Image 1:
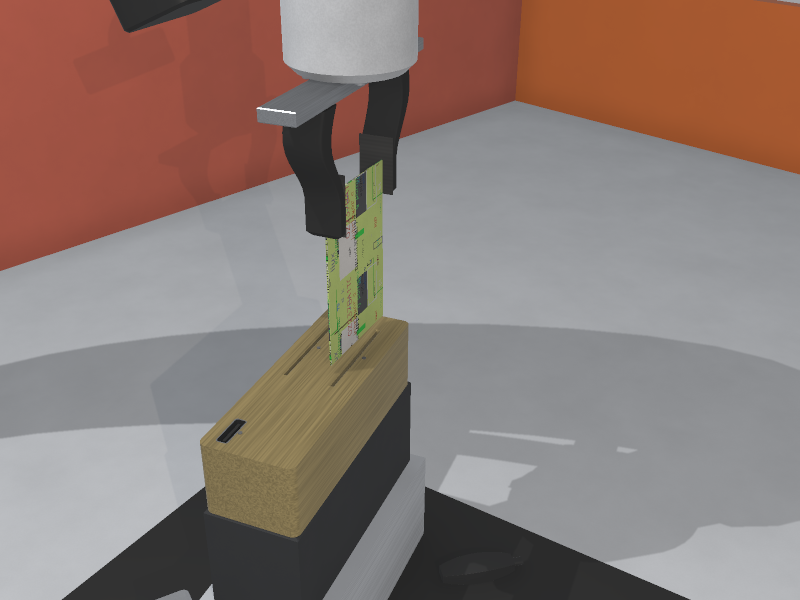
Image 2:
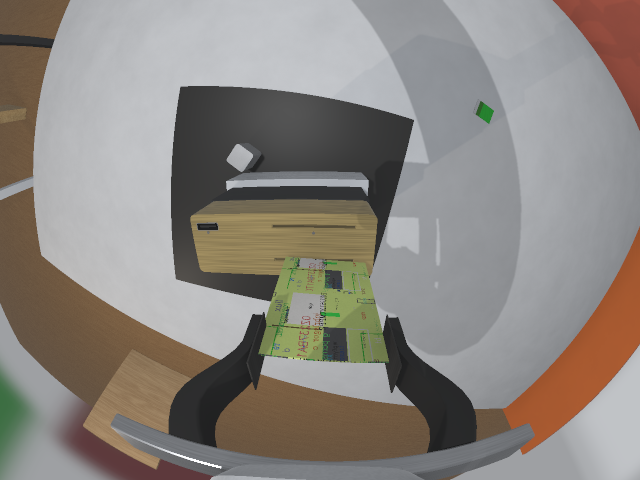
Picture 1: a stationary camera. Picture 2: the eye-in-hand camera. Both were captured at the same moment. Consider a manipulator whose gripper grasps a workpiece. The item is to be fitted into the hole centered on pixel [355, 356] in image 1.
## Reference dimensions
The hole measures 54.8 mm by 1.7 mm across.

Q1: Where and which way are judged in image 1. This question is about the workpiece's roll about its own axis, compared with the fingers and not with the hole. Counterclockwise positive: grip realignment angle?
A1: +3.7°
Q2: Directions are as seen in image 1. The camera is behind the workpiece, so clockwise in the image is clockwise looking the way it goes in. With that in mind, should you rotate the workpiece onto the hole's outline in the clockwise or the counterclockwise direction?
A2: Rotate it in the counterclockwise direction.
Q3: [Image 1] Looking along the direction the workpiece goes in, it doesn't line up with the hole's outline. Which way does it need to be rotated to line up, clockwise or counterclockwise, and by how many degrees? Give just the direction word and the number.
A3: counterclockwise 3.9
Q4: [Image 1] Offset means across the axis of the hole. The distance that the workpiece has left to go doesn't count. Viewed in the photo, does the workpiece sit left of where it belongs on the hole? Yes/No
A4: No
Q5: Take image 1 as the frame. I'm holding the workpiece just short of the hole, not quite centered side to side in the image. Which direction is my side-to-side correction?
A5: Leftward.
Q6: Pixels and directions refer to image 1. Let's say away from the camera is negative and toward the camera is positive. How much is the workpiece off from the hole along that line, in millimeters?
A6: -8.7 mm
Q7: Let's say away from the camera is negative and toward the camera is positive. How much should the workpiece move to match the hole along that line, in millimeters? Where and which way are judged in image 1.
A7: +8.7 mm
